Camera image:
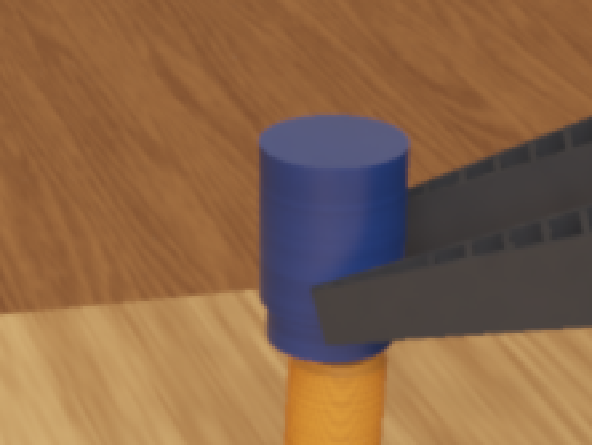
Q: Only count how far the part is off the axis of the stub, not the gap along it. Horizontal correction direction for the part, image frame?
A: right

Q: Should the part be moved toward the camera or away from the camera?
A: away from the camera

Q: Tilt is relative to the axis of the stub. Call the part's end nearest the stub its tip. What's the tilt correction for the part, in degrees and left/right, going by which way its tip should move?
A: 2° left

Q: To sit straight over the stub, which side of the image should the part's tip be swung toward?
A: Left

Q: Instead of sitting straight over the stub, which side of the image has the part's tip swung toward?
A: Right
